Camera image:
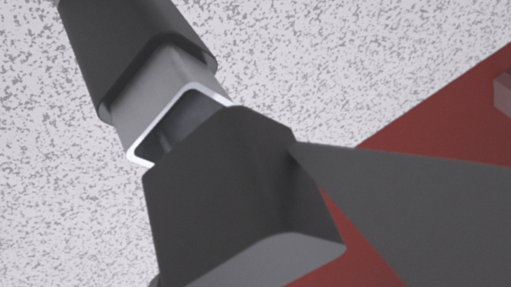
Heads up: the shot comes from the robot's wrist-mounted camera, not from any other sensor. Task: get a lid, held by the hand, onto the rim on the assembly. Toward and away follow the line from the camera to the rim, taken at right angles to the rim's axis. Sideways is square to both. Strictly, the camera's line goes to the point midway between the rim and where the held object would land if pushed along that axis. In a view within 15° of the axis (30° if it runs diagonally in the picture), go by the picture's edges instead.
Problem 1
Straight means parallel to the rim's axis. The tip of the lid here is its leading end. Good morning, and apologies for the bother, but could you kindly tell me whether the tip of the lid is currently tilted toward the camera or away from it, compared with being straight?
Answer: Toward
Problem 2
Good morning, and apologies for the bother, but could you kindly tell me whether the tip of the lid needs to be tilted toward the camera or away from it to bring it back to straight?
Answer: Away
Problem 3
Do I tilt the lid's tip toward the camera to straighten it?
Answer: No.
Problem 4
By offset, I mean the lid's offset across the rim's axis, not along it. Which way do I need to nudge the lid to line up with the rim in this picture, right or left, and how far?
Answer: Left, 4.8 mm
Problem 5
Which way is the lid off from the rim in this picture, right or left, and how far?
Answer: Right, 4.8 mm
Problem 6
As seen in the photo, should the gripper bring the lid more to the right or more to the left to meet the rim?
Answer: It should bring it more to the left.
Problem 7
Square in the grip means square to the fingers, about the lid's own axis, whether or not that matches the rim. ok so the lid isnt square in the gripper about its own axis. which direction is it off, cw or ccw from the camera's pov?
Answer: ccw
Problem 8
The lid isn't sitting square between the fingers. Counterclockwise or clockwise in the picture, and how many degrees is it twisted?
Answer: Counterclockwise, 13°
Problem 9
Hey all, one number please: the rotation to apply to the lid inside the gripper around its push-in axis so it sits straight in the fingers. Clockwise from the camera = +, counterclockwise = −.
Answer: 13°
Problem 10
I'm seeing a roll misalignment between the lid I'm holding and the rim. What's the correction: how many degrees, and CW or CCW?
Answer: 4° CW
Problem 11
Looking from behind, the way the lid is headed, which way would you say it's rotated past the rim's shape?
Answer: Counterclockwise.
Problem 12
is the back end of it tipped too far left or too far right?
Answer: left
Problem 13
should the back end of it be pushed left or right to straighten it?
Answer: right
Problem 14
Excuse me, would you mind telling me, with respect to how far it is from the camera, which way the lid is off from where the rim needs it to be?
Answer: Too near the camera
